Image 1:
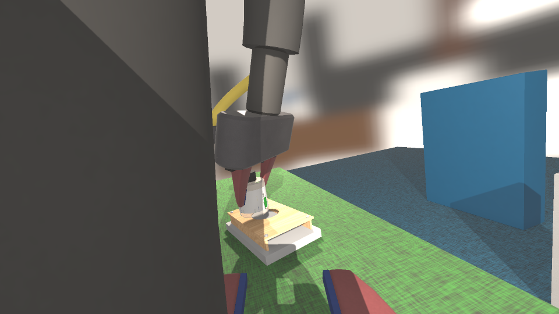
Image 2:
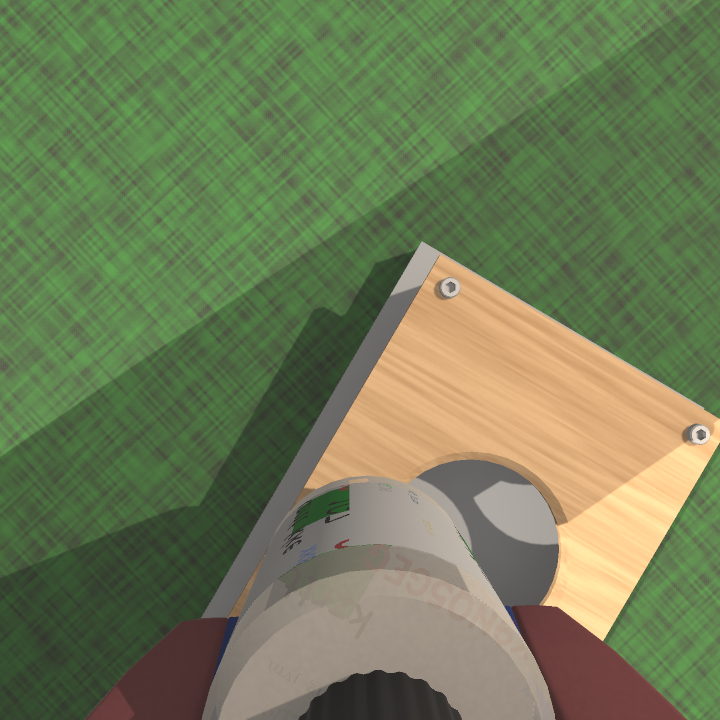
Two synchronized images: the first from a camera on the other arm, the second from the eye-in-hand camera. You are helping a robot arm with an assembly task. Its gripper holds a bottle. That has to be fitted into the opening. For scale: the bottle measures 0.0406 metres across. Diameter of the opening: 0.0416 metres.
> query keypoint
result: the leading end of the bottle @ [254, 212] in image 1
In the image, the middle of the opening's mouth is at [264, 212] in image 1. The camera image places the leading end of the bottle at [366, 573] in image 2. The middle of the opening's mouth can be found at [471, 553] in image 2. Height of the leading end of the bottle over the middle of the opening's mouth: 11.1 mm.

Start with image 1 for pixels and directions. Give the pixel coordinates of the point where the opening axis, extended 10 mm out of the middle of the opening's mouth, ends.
[263, 206]
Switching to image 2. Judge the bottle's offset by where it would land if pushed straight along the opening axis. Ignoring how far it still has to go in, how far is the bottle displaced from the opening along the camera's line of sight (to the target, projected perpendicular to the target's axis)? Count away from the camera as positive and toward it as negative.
-7.8 mm
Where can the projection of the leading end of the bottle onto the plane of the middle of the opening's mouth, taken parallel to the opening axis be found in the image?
[365, 551]
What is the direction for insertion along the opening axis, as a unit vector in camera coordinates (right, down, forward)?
[-0.01, -0.01, 1.00]
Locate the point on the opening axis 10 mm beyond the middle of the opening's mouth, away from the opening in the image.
[482, 573]
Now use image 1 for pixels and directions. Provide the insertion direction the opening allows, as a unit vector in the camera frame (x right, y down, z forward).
[0.15, 0.98, 0.15]
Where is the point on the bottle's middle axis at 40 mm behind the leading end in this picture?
[250, 184]
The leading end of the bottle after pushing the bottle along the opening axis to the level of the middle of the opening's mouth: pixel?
[256, 219]
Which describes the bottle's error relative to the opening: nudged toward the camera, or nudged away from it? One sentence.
It's nudged toward the camera.
